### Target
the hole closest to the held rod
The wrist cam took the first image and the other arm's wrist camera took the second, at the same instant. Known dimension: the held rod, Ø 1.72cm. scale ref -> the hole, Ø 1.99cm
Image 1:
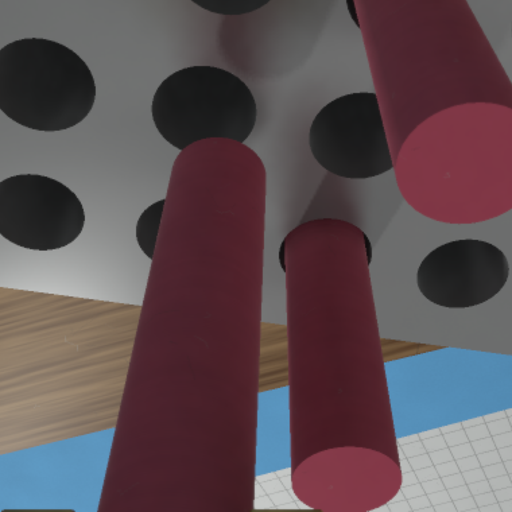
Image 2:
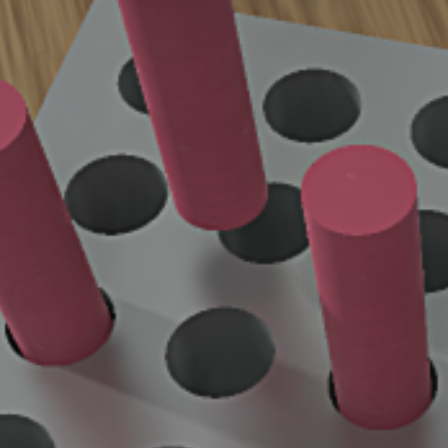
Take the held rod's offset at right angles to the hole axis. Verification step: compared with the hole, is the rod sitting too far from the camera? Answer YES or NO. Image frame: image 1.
YES
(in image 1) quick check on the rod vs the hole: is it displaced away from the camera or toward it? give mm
away from the camera, 6.4 mm
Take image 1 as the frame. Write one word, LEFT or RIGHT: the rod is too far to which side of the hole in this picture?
RIGHT
